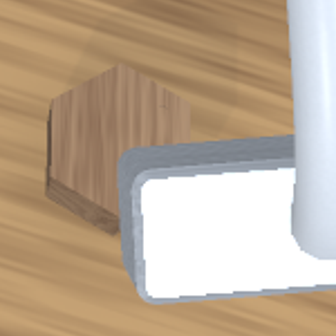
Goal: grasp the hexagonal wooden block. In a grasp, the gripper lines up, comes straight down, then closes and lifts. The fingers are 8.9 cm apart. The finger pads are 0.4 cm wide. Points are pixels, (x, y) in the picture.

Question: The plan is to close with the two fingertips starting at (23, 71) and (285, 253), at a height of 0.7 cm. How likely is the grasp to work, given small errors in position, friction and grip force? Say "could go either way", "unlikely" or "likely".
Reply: could go either way
